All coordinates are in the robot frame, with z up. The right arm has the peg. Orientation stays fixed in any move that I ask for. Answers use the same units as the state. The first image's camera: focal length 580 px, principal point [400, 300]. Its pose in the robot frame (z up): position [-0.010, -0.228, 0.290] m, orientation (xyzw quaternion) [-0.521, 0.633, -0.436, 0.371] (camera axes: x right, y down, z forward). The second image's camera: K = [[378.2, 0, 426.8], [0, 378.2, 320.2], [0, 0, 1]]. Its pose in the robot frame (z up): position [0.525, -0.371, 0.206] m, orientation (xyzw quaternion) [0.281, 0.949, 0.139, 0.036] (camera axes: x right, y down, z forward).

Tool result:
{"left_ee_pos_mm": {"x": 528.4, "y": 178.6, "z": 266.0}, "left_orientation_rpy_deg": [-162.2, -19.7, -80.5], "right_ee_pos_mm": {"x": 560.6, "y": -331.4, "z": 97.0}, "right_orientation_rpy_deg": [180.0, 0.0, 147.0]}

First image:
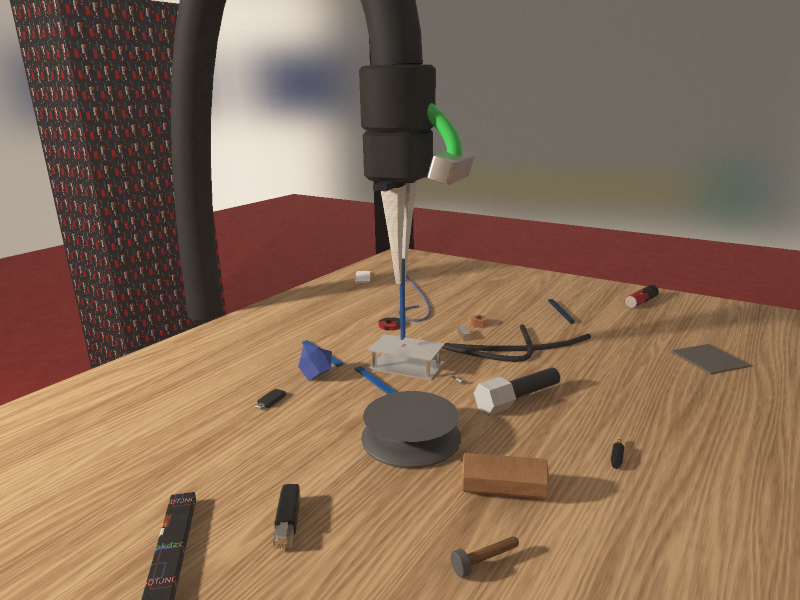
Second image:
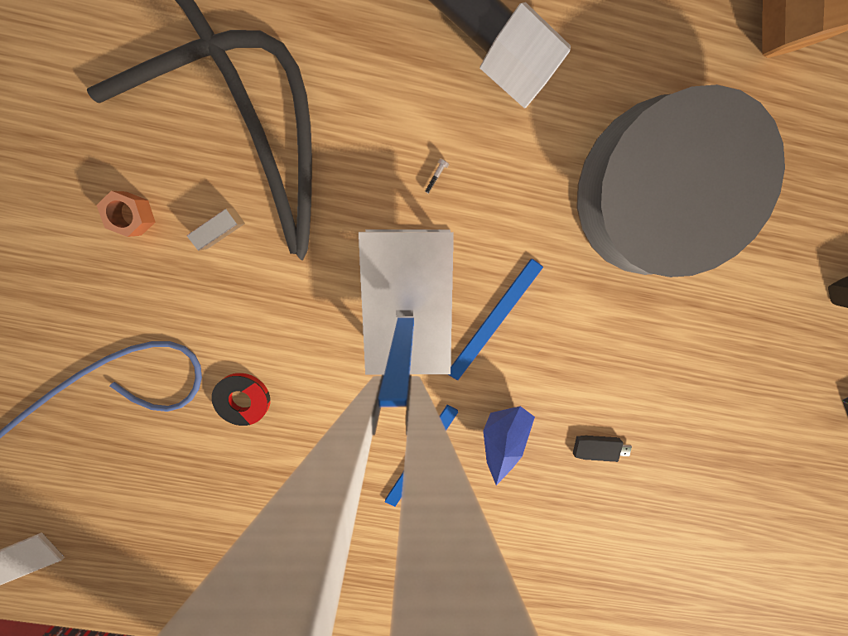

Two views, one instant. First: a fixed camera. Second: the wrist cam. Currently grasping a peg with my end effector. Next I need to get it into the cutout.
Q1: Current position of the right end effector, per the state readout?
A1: {"x": 560.6, "y": -331.4, "z": 97.0}
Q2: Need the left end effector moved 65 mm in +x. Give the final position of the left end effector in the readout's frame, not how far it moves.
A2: {"x": 593.4, "y": 178.6, "z": 266.0}
